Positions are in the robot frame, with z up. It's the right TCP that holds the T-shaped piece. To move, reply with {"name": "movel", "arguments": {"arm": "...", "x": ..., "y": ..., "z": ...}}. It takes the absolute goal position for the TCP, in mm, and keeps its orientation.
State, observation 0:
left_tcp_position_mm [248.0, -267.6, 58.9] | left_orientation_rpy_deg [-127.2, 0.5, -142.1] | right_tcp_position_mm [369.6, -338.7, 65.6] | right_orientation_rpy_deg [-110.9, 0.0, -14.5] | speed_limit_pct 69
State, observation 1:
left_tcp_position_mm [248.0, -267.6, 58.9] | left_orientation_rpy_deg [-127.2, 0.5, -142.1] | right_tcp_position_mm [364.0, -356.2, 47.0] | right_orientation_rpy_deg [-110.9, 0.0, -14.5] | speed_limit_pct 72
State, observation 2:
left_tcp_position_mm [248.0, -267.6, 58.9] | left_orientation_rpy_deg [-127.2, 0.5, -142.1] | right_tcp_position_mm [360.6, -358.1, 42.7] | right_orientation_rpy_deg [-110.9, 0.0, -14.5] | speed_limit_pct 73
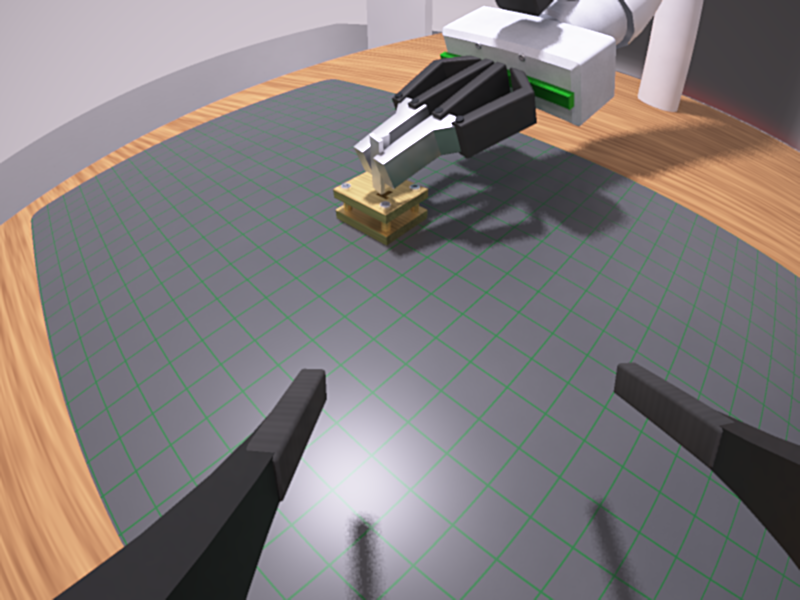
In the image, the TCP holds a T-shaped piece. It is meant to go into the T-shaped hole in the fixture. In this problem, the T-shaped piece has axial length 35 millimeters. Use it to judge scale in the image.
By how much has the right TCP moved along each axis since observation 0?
[-9.0, -19.4, -22.9]

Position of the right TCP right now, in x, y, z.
[360.6, -358.1, 42.7]

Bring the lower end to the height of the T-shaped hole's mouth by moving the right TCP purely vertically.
{"name": "movel", "arguments": {"arm": "right", "x": 360.6, "y": -358.1, "z": 37.3}}

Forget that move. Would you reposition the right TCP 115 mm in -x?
{"name": "movel", "arguments": {"arm": "right", "x": 245.6, "y": -358.1, "z": 42.7}}
